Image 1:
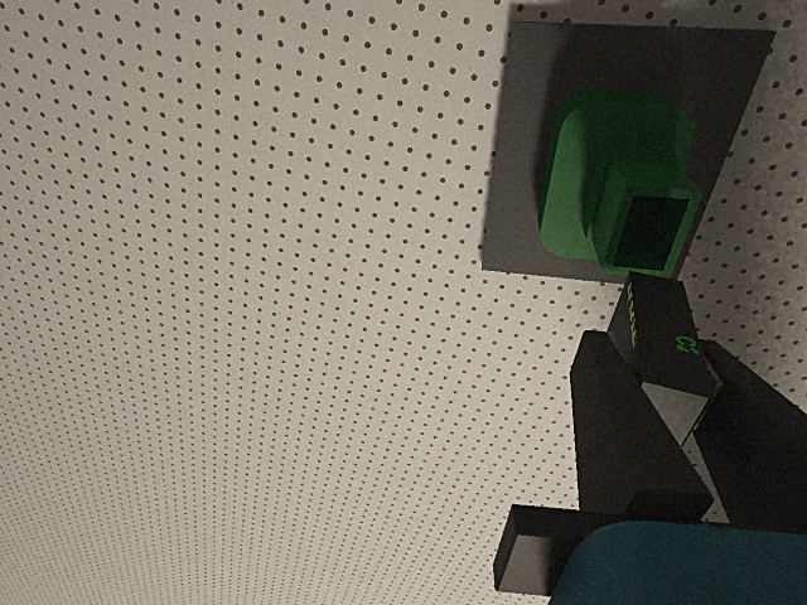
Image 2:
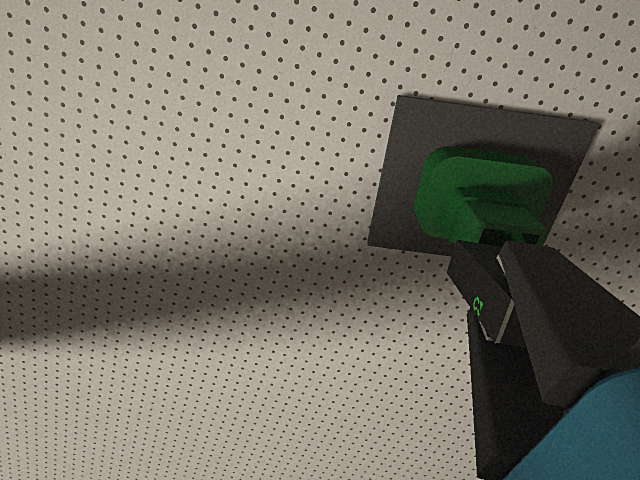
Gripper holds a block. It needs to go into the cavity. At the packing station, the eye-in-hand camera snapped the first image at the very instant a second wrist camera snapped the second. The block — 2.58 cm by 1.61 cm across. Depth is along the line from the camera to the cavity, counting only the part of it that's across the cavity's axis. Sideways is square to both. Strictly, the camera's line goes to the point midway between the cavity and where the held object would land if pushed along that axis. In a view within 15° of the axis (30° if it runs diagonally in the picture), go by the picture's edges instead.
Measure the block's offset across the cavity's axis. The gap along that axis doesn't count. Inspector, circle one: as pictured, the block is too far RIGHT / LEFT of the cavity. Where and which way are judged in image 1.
Left

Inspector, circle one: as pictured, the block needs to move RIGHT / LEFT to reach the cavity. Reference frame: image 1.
Right

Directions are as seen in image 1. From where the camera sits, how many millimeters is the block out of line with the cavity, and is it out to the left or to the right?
11.5 mm, to the left

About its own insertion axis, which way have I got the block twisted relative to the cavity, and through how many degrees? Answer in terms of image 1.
Clockwise, through 2 degrees.

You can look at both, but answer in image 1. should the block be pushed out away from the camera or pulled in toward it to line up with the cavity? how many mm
pulled in toward the camera, 15.0 mm

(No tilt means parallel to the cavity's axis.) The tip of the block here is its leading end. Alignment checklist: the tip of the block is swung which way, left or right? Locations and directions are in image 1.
right

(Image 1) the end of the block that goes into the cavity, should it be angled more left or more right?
left

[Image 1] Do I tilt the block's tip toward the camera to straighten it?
Yes.

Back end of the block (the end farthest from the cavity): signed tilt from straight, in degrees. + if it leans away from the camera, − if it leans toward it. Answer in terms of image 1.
-5°
